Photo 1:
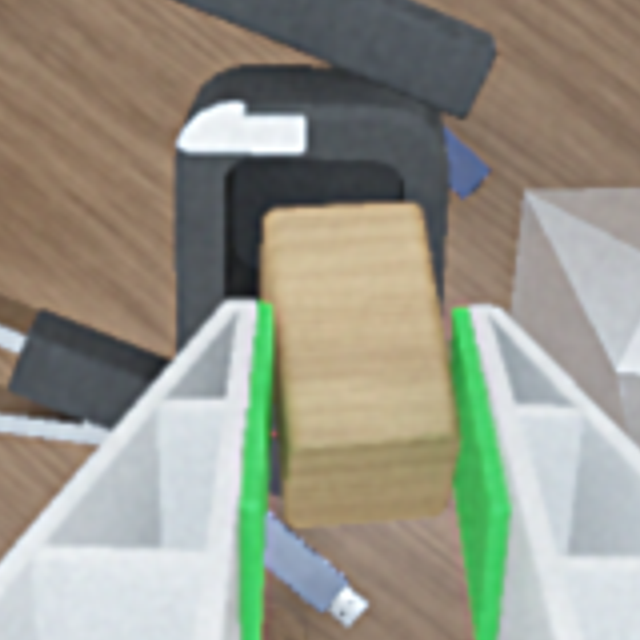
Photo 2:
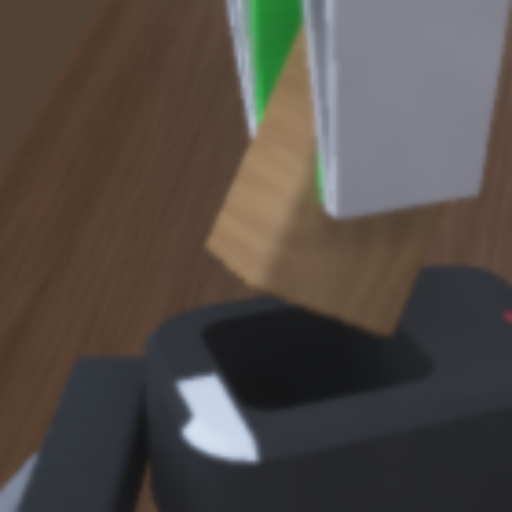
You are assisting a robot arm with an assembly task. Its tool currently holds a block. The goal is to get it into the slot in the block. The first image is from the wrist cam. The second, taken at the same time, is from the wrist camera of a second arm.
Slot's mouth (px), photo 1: (312, 243)
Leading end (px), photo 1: (339, 253)
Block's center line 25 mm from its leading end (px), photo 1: (366, 447)
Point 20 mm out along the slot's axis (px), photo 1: (307, 317)
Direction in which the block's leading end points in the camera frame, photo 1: [-0.11, -0.82, 0.56]
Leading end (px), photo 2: (295, 292)
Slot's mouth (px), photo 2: (314, 349)
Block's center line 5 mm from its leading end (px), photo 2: (314, 247)
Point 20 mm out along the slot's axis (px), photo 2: (310, 164)
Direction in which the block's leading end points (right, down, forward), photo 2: [-0.39, 0.91, -0.12]
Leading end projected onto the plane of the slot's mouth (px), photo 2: (296, 337)
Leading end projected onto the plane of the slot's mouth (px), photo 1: (339, 235)

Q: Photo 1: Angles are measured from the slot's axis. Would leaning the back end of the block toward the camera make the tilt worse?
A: No

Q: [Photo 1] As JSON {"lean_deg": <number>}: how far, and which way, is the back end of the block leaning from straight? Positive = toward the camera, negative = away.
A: {"lean_deg": -29}

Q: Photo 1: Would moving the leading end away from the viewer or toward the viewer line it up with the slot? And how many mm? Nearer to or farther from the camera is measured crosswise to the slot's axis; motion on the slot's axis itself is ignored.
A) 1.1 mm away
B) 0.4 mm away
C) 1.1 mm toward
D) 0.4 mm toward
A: A

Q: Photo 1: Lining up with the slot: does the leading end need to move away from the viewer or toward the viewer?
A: Away

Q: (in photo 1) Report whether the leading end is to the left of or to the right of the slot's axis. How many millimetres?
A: Right, 3.0 mm

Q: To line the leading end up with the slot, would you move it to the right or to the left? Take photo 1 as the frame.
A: Left

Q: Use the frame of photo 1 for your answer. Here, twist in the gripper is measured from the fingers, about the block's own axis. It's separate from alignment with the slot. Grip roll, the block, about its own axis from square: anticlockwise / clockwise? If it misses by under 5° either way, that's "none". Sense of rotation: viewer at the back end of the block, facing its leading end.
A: none

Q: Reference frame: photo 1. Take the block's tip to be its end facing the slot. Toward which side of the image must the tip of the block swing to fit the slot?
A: Right

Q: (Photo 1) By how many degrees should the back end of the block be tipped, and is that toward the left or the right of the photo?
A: 9°, toward the left.
